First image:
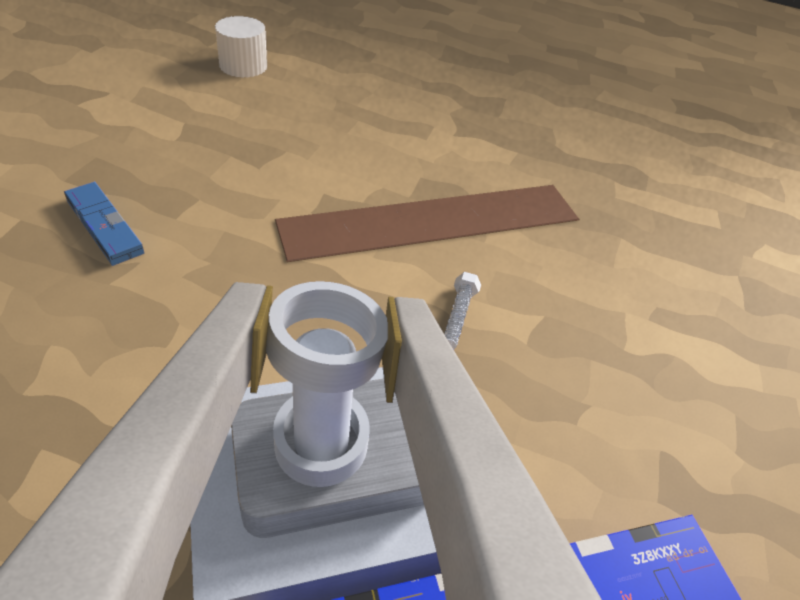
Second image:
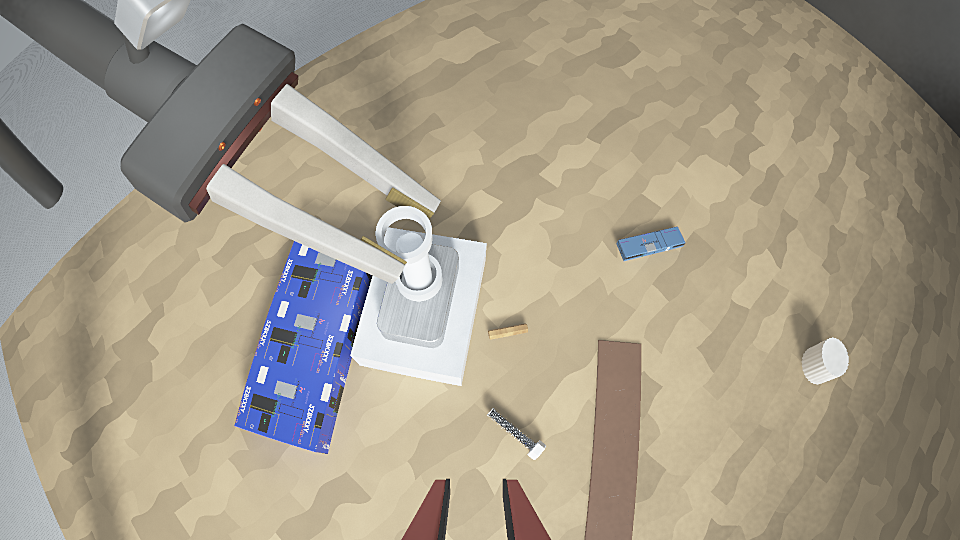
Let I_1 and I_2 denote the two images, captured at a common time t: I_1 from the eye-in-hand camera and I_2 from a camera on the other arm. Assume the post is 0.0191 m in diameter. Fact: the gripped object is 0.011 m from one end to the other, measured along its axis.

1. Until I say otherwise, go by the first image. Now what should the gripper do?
Swing the gripped object's upper end 7° left and 6° closer to the camera, pivoting on its leading end. Shift the gripped object 3 mm farther from the camera. Then push it straight on.
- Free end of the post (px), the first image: [324, 348]
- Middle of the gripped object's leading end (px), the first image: [324, 349]
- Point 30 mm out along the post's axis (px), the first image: [325, 277]
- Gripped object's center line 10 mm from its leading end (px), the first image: [329, 324]
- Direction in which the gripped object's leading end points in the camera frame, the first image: [-0.22, 0.75, 0.63]
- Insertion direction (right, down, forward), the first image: [-0.11, 0.68, 0.73]
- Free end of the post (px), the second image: [410, 243]
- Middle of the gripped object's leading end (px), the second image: [405, 238]
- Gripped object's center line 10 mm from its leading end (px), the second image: [403, 232]
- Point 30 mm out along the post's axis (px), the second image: [404, 217]
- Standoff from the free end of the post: 4 mm
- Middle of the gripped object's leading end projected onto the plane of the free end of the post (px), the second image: [405, 241]
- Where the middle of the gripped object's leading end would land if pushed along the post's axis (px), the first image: [324, 357]
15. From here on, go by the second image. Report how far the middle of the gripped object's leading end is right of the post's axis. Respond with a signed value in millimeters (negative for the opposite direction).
-3
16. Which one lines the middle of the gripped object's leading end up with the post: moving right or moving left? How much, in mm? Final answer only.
3 mm right
